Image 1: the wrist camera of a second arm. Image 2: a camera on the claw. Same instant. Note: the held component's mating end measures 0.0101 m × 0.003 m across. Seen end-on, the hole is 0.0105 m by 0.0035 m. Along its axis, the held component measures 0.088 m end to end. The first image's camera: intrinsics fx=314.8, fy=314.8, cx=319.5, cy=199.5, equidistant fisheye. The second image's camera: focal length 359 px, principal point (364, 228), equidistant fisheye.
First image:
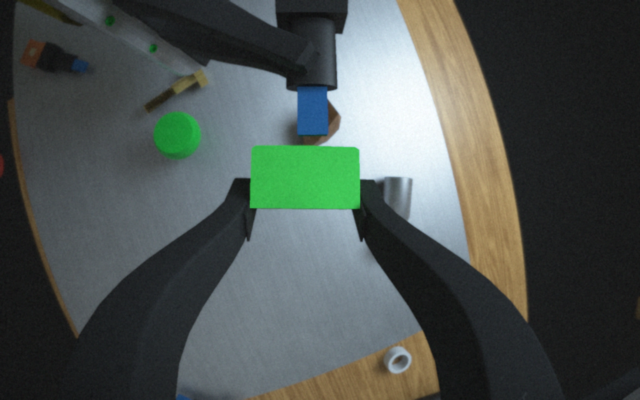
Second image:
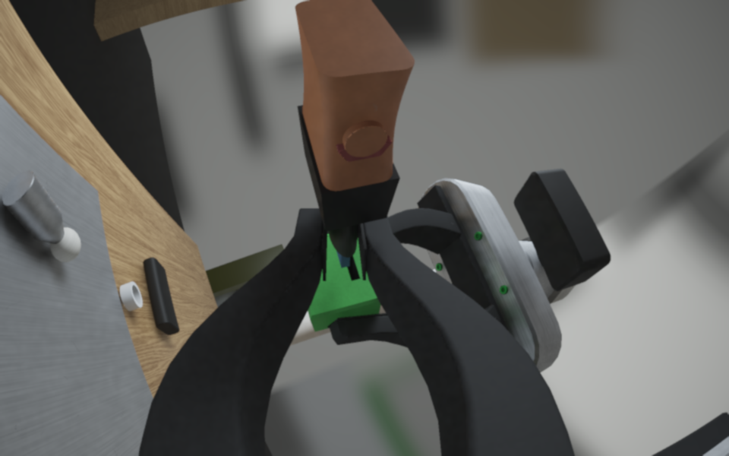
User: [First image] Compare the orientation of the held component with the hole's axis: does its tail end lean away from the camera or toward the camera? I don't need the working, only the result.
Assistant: Toward
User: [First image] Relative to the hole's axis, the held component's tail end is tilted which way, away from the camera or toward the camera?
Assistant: Toward
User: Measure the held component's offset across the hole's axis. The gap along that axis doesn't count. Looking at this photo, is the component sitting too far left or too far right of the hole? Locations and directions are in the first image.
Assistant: It's sitting too far right.
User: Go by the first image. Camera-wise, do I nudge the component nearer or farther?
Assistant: nearer
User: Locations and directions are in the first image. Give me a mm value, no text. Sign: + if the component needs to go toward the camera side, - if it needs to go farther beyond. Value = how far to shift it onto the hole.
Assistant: 3.0
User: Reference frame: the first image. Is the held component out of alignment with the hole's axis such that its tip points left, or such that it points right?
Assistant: Right
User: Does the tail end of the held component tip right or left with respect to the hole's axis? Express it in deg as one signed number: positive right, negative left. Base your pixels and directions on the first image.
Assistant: -1.6
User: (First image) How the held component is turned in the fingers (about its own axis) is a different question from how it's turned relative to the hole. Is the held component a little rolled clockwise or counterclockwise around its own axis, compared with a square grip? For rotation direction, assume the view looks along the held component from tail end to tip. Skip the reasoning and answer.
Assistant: Counterclockwise
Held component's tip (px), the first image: (312, 135)
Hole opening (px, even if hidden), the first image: (302, 149)
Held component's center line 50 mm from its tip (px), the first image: (310, 9)
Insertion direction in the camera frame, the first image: [-0.01, 1.00, -0.04]
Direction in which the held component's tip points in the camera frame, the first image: [0.02, 1.00, -0.01]
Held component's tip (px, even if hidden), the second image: (341, 255)
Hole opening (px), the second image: (352, 267)
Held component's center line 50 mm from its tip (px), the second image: (343, 168)
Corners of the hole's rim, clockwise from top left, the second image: (343, 256), (352, 254), (360, 278), (351, 281)
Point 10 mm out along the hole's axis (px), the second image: (351, 255)
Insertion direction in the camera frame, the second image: [-0.03, 0.51, 0.86]
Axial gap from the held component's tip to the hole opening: 5.4 mm
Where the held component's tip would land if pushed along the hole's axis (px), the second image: (342, 261)
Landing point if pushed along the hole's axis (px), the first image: (312, 151)
